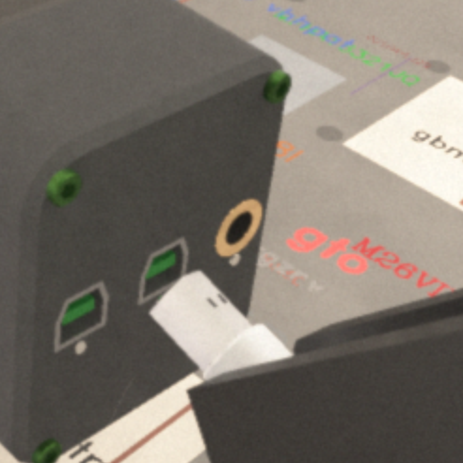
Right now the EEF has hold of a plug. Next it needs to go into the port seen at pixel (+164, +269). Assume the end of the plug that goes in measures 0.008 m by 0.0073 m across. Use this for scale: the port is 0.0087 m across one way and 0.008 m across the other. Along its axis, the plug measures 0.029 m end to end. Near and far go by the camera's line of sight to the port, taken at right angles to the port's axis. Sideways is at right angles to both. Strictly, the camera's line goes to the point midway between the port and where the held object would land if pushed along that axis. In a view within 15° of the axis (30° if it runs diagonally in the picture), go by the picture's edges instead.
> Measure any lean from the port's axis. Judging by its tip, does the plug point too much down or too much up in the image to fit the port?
up
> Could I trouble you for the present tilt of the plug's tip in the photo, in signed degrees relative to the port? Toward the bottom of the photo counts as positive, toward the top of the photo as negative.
-9°
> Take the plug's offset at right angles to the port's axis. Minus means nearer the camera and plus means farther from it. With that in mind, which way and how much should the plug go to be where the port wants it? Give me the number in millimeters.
+14.7 mm
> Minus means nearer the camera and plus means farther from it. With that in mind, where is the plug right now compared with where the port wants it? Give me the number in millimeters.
-14.7 mm
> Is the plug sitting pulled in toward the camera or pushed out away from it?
Pulled in toward the camera, 14.7 mm.
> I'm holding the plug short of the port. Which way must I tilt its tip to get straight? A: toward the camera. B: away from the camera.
B
